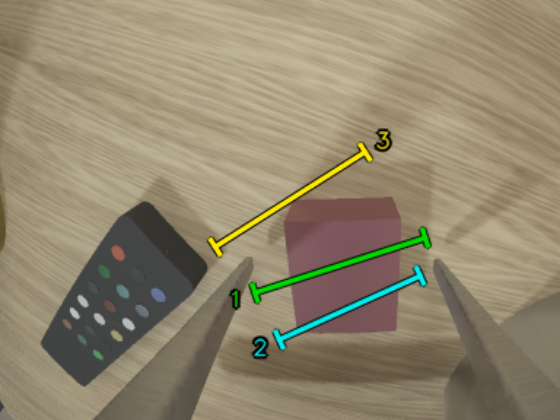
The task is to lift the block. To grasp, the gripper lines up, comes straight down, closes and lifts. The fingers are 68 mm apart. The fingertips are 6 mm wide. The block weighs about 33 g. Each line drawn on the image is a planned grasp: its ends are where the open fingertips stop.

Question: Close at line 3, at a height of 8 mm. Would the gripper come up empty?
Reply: Yes.
